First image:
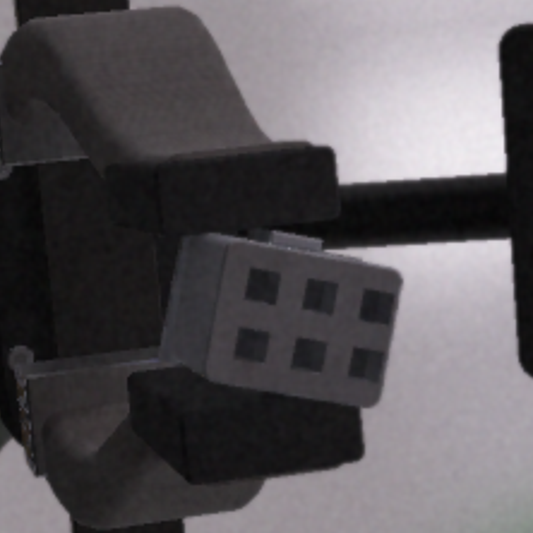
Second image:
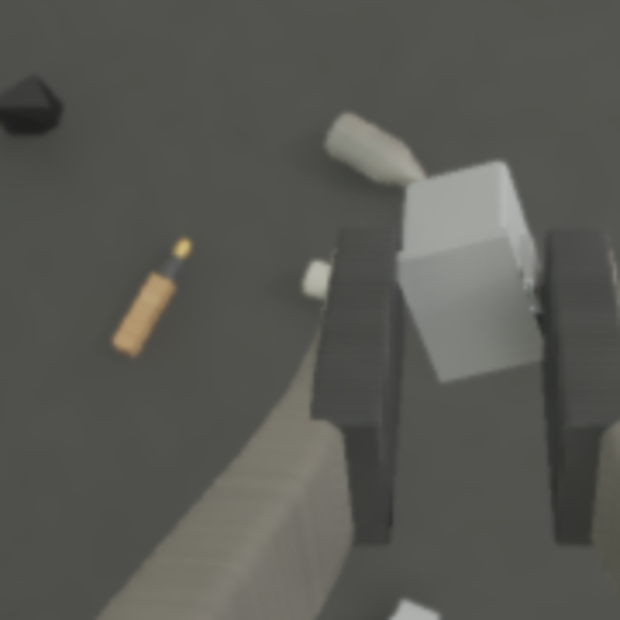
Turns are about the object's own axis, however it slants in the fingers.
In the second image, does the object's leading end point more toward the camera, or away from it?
away
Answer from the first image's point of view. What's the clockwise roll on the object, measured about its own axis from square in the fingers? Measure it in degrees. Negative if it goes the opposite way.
16.8
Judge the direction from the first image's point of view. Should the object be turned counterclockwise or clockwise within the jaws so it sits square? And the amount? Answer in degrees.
16.8 degrees counterclockwise
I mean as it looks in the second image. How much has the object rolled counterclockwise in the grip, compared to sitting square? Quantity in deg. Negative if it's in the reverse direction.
16.8
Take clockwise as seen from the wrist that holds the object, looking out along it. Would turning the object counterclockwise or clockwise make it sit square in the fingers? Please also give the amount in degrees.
16.8 degrees clockwise
